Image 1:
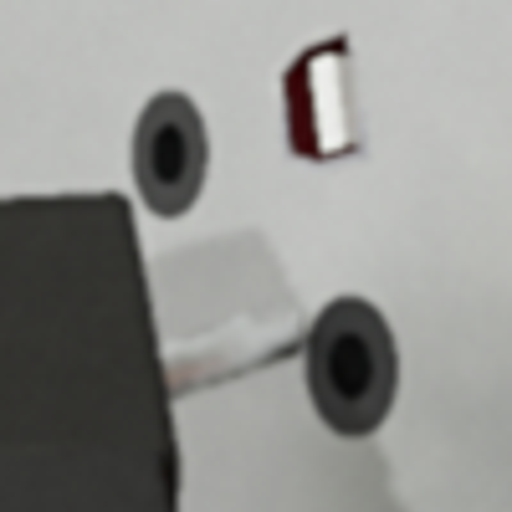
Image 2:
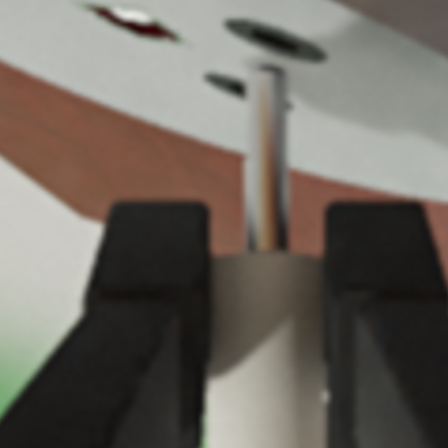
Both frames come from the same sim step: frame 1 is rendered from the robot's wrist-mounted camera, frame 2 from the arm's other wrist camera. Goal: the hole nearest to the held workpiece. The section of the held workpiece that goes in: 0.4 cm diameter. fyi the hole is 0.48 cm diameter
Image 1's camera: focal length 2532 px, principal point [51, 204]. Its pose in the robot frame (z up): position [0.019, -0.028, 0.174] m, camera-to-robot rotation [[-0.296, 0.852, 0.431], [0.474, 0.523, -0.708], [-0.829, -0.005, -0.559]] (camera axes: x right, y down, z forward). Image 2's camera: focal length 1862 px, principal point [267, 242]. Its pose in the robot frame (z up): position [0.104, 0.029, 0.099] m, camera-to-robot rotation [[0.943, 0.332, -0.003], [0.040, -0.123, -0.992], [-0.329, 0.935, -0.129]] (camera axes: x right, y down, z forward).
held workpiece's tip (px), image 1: [293, 327]
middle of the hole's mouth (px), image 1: [350, 366]
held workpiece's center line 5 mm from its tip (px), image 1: [233, 349]
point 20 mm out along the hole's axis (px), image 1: [114, 375]
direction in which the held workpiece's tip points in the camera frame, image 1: [0.87, -0.28, 0.40]
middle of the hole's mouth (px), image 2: [275, 40]
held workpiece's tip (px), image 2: [267, 69]
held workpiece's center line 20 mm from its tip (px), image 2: [267, 280]
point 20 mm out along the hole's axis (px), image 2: [201, 245]
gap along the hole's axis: 2 mm
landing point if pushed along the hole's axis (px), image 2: [273, 52]
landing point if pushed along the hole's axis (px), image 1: [311, 327]
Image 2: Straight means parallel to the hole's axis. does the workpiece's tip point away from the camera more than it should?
yes
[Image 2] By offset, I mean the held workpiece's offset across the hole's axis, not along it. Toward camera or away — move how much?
5 mm toward the camera.
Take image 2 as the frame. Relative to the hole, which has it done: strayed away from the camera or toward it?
away
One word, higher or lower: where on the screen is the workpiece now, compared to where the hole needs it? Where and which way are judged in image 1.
higher
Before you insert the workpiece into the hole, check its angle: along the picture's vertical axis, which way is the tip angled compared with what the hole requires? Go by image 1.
Up
